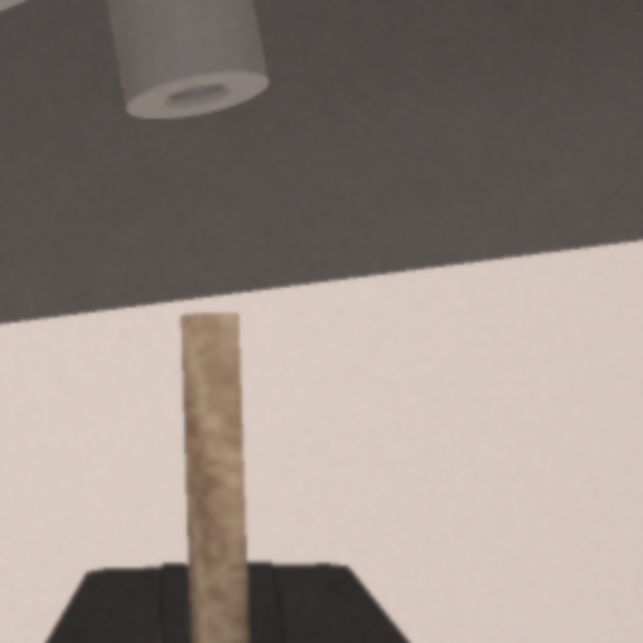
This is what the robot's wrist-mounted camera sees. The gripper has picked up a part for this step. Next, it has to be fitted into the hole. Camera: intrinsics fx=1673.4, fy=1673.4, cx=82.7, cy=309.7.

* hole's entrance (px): (197, 96)
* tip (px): (209, 315)
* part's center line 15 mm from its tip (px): (215, 500)
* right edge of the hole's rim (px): (226, 90)
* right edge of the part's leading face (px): (238, 314)
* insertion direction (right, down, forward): [-0.17, -0.97, 0.15]
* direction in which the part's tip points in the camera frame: [-0.02, -0.99, 0.10]
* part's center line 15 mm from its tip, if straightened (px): (243, 497)
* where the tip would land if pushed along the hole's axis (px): (164, 73)
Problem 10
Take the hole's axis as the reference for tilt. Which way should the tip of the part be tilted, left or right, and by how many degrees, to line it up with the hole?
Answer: Left, 9 degrees
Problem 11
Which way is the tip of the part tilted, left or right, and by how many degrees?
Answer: Right, 9 degrees
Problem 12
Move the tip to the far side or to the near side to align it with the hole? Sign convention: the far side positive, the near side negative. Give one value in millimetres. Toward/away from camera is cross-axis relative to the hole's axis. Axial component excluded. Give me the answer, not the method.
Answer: 9.3
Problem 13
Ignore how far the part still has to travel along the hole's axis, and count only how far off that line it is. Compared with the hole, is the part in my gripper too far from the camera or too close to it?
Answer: It's too close to the camera.
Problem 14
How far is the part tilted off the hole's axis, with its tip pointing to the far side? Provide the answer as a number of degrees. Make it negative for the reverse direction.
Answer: -2
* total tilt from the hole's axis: 9°
